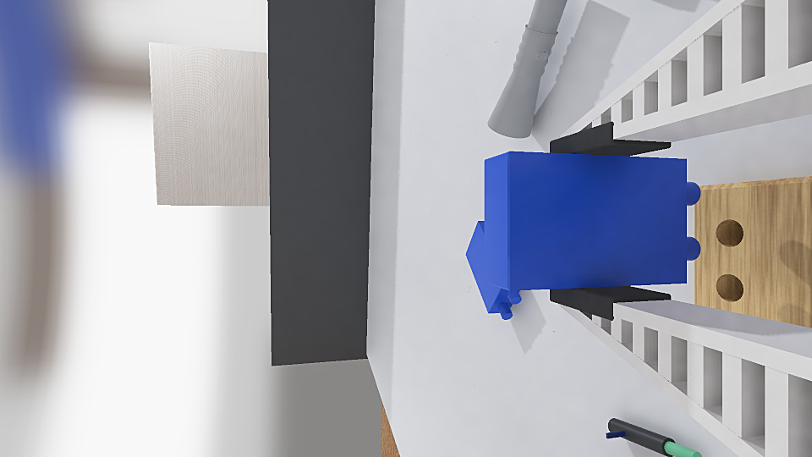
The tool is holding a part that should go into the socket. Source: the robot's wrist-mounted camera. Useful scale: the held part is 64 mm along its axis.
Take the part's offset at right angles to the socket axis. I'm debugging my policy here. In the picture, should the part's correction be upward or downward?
Downward
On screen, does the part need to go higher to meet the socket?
No
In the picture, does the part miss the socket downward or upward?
It misses upward in the picture.
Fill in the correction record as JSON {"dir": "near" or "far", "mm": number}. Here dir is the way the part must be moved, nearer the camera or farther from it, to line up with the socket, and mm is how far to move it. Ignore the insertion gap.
{"dir": "near", "mm": 1.9}
